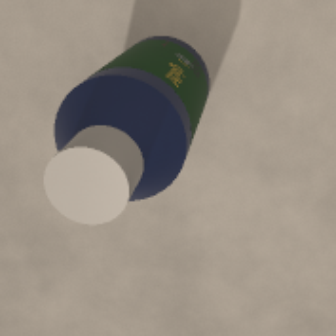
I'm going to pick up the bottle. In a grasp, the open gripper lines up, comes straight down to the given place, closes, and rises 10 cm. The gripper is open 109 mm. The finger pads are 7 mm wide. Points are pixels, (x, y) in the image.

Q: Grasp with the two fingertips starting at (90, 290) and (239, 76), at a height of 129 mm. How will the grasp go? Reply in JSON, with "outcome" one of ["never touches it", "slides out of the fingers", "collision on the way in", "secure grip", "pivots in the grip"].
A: {"outcome": "never touches it"}
